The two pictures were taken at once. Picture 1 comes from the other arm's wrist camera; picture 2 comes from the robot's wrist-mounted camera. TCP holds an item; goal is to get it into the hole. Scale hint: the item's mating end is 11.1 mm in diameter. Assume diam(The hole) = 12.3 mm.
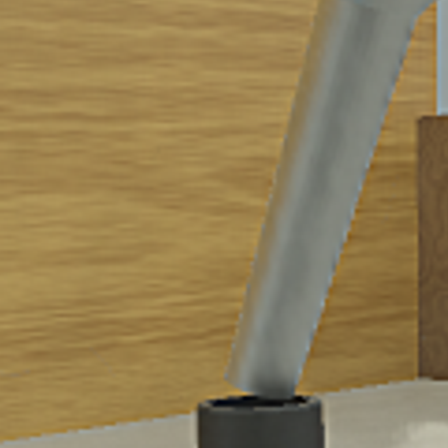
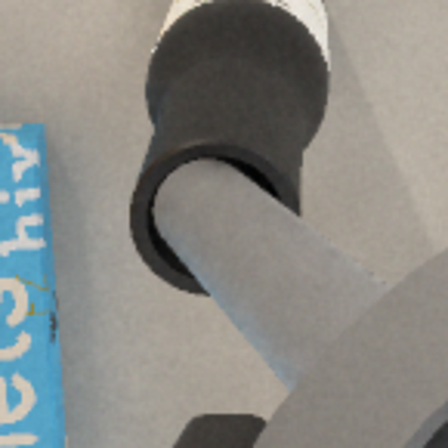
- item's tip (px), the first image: [259, 385]
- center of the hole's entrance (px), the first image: [259, 401]
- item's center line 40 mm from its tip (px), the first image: [354, 55]
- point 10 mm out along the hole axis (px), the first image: [256, 318]
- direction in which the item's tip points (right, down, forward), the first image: [-0.23, 0.89, 0.40]
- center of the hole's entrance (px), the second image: [215, 219]
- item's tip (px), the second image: [202, 205]
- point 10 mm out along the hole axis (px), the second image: [209, 255]
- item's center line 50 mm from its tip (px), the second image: [428, 423]
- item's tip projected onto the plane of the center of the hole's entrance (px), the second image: [203, 200]
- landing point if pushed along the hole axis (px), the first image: [259, 399]
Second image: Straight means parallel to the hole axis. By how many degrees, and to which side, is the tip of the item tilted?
20° to the left
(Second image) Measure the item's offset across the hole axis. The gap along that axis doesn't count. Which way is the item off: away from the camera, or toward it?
toward
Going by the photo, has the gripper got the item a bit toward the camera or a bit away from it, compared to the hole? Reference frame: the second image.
A bit toward the camera, 2 mm.
